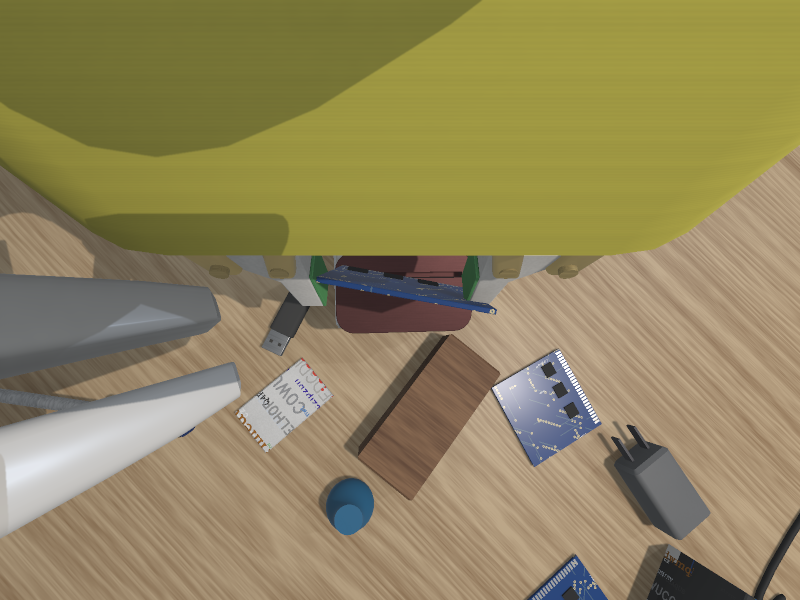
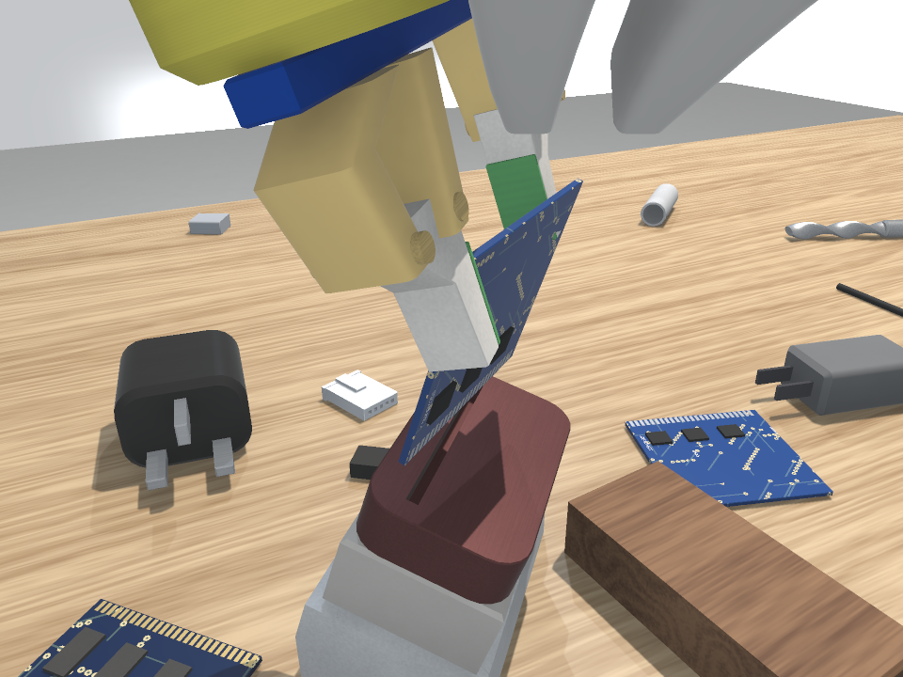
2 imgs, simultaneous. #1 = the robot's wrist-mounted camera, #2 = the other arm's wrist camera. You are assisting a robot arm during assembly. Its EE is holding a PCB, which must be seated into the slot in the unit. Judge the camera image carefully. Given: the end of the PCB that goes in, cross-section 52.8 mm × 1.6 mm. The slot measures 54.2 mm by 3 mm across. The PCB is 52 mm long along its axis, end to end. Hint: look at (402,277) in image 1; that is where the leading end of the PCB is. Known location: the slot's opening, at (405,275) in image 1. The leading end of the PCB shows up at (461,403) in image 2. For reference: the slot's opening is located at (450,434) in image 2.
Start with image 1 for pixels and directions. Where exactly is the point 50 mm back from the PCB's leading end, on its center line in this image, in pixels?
(407,295)

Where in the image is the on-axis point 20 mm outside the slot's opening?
(411,279)

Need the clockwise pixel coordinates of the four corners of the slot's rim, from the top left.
(347,272), (461,271), (461,277), (347,278)

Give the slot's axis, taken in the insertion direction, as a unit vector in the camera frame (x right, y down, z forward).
[-0.10, -0.16, 0.98]

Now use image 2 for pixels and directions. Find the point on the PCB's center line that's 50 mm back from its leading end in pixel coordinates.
(529,220)

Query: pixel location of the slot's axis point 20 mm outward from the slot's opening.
(474,370)

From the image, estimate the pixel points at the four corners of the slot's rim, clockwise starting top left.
(474,379), (484,383), (418,505), (405,499)

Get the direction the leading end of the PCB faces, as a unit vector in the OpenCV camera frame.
[-0.26, 0.77, 0.58]

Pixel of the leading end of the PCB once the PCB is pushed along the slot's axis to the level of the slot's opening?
(447,440)

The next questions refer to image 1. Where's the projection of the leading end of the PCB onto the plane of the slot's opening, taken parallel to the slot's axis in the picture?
(399,275)

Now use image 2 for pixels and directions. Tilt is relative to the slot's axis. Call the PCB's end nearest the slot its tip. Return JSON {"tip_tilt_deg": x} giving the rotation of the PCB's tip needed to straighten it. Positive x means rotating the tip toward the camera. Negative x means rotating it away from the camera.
{"tip_tilt_deg": 4.6}

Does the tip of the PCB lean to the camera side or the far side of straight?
It leans to the far side, by 4.6°.

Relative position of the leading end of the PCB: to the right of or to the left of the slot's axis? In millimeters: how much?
0 mm

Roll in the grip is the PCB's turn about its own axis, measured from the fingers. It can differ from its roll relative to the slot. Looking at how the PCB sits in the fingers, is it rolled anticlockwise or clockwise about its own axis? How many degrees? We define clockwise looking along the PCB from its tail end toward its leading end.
Clockwise, 10.6°

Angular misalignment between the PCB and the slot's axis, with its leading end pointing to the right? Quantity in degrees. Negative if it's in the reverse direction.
0.5

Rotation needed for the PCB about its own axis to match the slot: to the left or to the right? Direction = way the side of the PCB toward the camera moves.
Right

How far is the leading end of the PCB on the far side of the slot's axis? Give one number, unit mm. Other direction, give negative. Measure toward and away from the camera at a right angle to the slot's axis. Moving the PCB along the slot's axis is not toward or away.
-3
